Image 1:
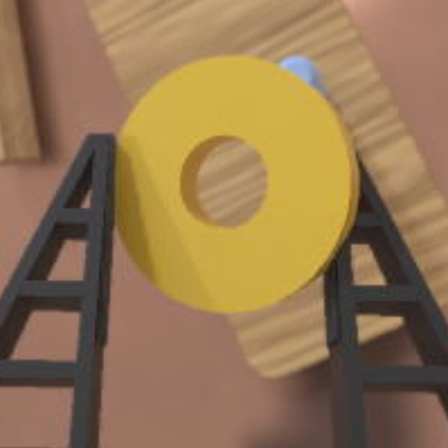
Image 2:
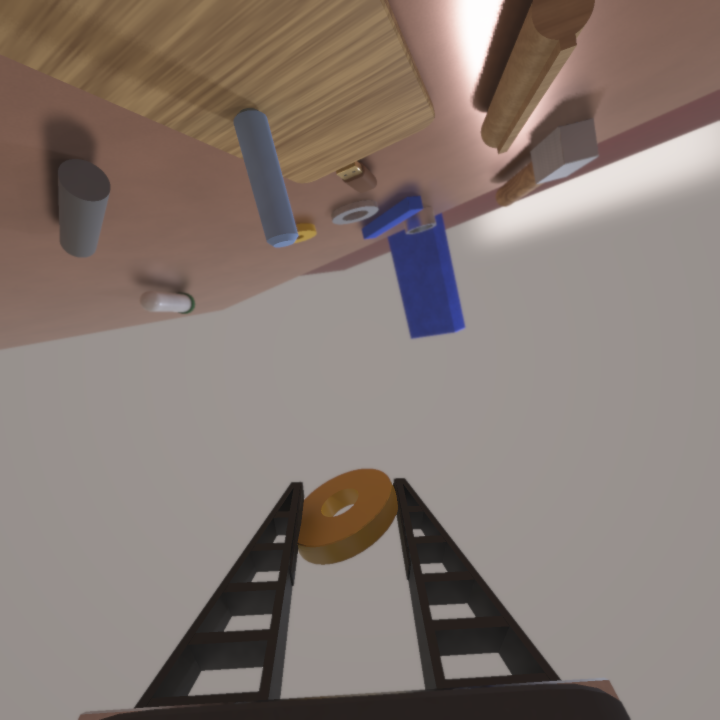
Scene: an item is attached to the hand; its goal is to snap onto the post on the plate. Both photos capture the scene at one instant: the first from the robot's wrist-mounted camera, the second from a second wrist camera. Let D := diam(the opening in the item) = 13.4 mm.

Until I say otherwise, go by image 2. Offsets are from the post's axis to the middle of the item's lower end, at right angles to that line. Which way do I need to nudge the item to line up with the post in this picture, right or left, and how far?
Right, 5 mm

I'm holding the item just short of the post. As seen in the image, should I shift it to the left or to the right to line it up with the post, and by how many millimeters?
To the right, 5 mm

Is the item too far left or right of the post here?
left

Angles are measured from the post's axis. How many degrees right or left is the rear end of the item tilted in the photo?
9° right.

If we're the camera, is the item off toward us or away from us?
toward us

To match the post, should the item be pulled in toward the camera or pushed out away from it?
Pushed out
